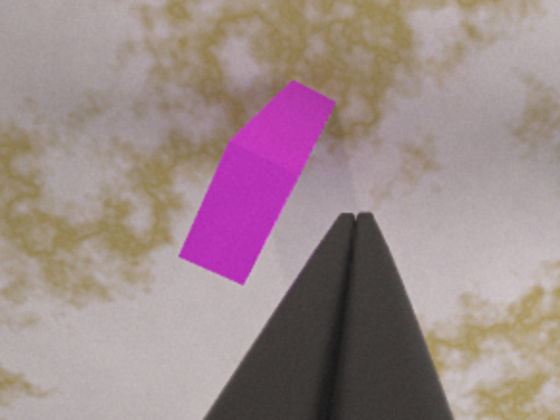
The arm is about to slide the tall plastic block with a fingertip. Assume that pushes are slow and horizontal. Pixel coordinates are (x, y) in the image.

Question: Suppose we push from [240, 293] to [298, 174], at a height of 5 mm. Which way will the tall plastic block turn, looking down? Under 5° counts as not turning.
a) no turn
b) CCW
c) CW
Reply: b
